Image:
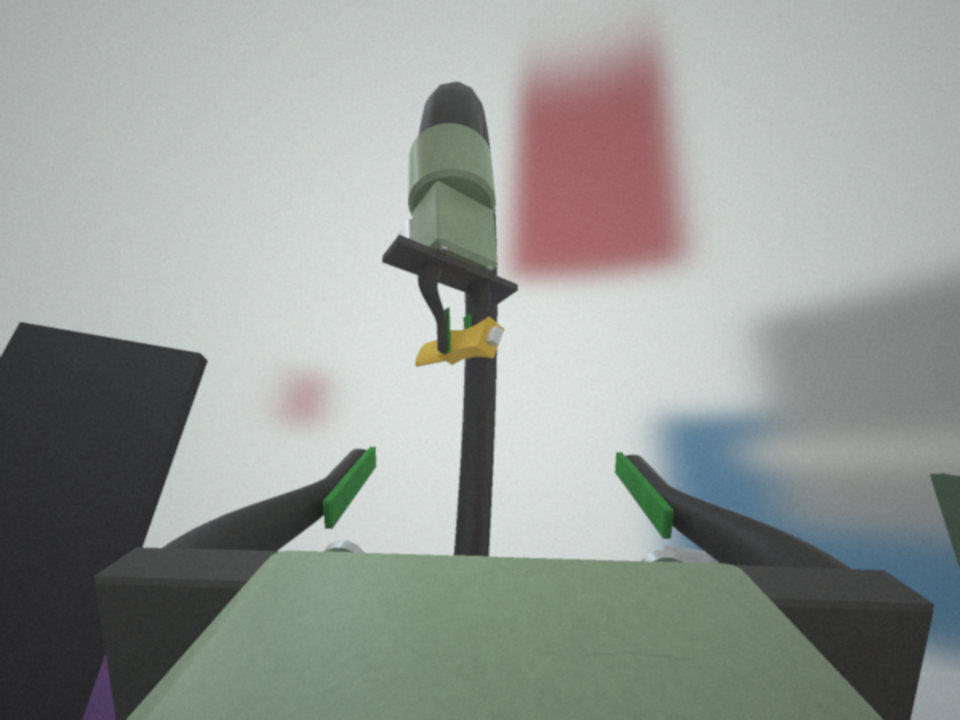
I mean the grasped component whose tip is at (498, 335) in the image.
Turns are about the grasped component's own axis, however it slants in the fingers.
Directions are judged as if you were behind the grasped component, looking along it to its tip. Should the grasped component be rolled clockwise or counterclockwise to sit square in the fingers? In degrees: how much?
19 degrees clockwise
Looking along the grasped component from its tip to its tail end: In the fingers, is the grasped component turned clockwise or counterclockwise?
Clockwise
